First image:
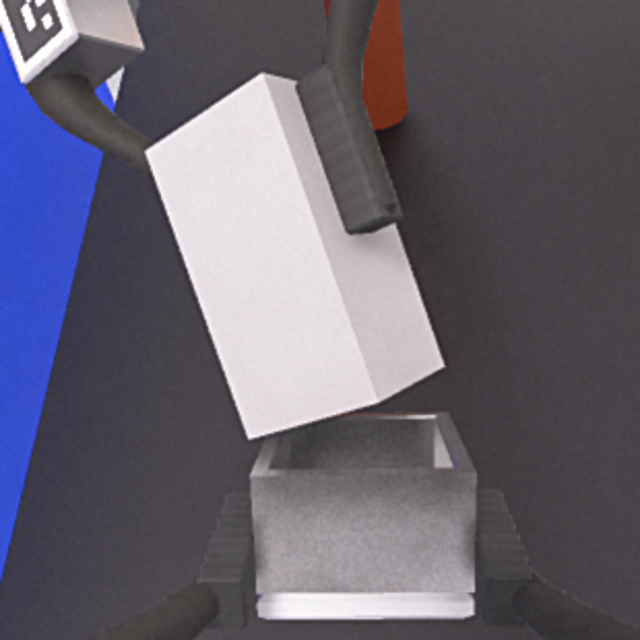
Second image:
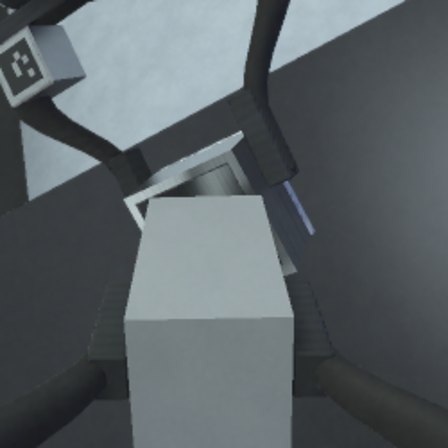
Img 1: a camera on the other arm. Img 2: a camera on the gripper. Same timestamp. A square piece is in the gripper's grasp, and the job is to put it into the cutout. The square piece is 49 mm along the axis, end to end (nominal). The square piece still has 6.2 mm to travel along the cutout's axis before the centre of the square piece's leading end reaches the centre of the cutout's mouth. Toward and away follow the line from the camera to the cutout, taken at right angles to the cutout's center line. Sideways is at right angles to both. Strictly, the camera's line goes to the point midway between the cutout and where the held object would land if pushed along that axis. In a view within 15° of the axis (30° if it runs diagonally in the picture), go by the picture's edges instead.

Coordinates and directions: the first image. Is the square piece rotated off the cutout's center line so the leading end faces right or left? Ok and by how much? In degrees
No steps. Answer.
18° right

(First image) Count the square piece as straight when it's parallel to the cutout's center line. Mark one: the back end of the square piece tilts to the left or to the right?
left

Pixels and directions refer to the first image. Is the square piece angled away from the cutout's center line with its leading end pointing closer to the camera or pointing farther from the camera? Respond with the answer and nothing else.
Closer

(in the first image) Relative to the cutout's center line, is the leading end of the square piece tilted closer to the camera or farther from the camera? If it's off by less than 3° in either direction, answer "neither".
Closer

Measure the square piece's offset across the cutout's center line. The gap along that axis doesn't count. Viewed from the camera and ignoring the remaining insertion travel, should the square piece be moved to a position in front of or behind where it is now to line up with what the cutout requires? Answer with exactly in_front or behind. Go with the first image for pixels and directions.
in_front

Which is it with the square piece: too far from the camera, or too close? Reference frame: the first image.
Too far from the camera, 1.1 mm.

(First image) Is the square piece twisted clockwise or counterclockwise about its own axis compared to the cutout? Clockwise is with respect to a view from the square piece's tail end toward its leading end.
Clockwise

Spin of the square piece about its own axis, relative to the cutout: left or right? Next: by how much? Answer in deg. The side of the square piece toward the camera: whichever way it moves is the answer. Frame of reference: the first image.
29° left

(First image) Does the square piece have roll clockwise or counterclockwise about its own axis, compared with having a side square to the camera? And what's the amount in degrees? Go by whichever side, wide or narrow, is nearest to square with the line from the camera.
33° clockwise
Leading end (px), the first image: (349, 401)
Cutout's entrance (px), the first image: (362, 439)
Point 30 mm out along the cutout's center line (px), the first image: (358, 257)
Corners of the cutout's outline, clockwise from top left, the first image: (289, 418), (434, 415), (454, 466), (271, 468)
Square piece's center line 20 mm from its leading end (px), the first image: (309, 287)
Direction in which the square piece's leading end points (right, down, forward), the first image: [0.33, 0.94, 0.04]
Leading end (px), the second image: (206, 246)
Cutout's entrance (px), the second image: (206, 234)
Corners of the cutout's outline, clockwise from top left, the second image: (137, 205), (226, 164), (281, 265), (189, 296)
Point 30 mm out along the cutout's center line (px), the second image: (155, 298)
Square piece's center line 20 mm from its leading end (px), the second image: (207, 292)
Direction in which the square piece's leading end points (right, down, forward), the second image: [0.02, -0.32, 0.95]
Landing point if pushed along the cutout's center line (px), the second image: (215, 235)
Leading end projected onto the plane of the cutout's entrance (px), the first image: (350, 437)

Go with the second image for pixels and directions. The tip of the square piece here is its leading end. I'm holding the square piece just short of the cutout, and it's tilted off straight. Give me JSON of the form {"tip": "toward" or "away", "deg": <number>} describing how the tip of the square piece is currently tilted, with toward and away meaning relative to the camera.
{"tip": "away", "deg": 13}

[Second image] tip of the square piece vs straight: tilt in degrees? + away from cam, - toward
+13°
